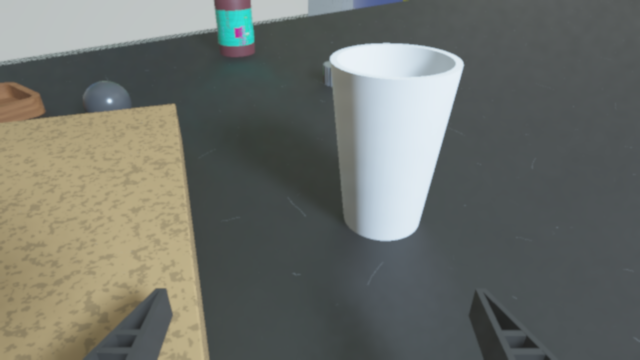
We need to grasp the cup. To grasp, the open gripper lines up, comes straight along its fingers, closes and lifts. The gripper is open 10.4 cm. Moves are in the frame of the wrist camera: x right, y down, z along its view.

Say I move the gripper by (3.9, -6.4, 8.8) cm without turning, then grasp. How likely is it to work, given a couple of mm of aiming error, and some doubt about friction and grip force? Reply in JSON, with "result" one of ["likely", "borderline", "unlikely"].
{"result": "likely"}
